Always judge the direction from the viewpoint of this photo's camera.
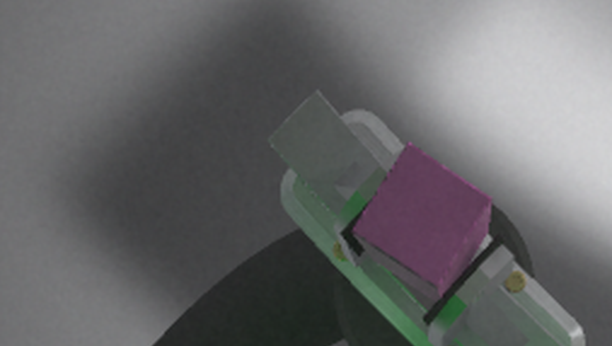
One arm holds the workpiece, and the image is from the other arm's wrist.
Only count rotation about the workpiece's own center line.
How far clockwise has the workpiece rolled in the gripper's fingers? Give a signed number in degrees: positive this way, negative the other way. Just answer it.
-12
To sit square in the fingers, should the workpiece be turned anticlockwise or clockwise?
Clockwise
